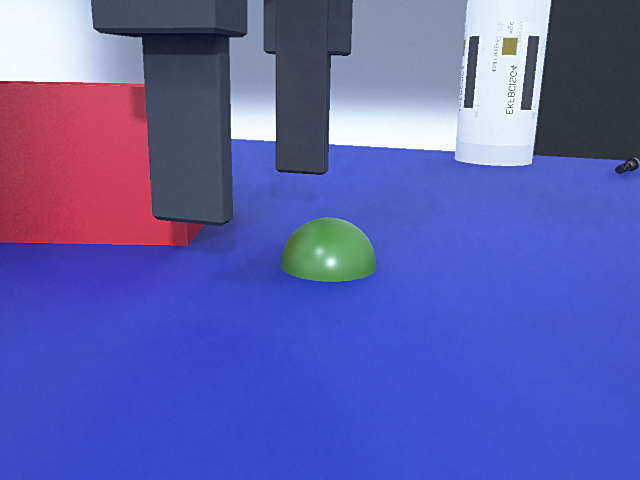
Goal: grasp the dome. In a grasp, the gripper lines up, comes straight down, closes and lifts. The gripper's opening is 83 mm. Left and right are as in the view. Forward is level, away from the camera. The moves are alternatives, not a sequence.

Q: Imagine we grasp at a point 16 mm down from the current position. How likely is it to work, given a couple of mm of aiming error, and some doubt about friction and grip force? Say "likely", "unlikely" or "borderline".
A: unlikely

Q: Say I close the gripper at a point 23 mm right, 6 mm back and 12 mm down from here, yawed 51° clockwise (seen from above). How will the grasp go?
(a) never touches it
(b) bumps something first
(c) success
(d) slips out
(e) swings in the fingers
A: d
